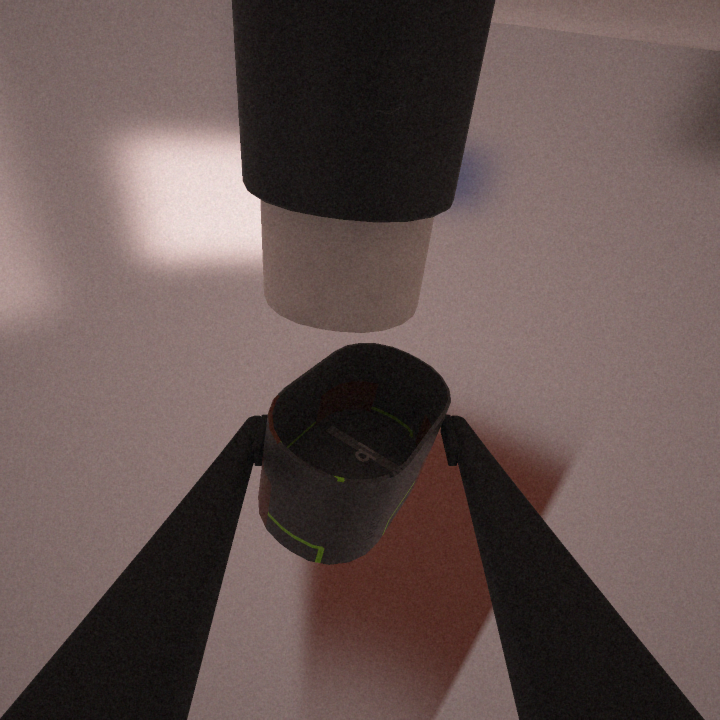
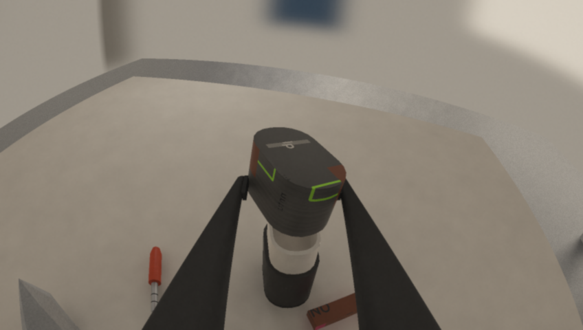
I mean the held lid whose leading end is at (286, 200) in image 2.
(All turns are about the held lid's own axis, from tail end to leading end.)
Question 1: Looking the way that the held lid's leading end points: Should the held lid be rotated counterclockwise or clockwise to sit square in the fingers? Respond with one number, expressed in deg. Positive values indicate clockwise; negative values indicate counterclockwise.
+31

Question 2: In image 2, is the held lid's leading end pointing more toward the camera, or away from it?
Away
